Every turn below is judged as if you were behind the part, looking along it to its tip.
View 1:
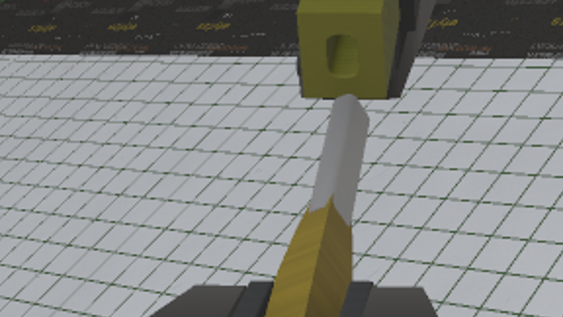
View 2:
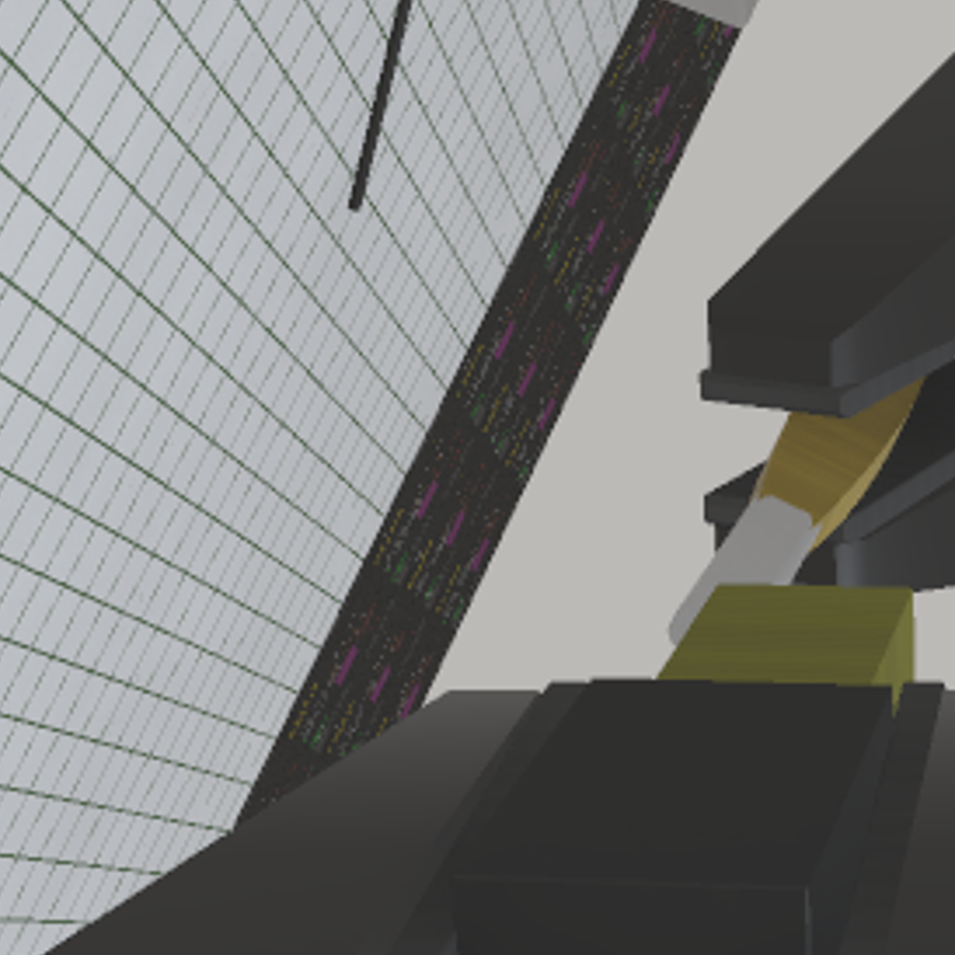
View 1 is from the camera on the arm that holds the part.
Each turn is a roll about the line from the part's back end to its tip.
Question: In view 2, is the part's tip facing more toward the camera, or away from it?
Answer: toward
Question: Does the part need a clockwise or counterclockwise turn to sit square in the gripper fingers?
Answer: clockwise
